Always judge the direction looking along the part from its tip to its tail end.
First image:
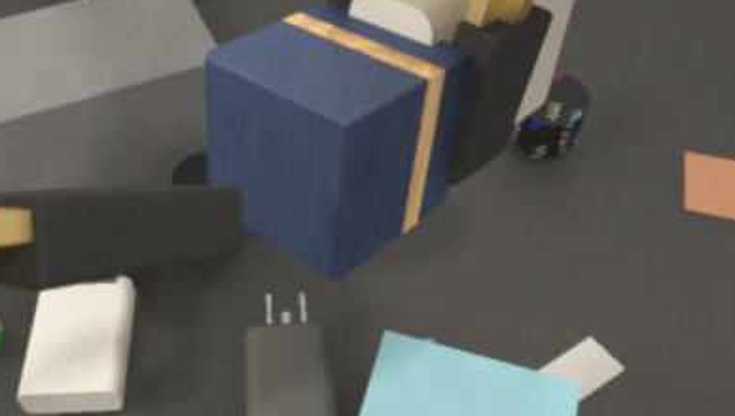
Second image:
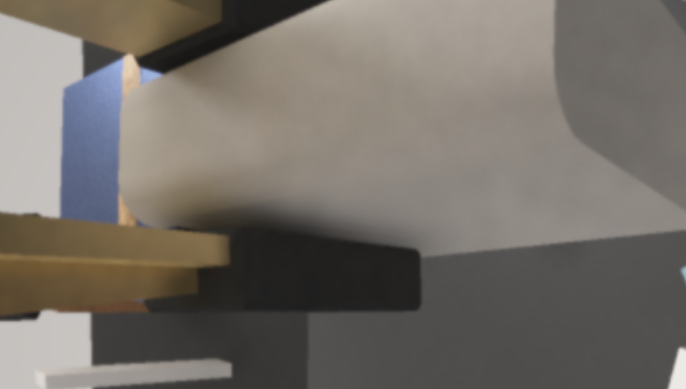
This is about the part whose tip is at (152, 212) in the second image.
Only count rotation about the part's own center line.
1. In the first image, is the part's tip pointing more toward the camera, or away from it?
Toward
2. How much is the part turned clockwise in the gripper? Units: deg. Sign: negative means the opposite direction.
-5
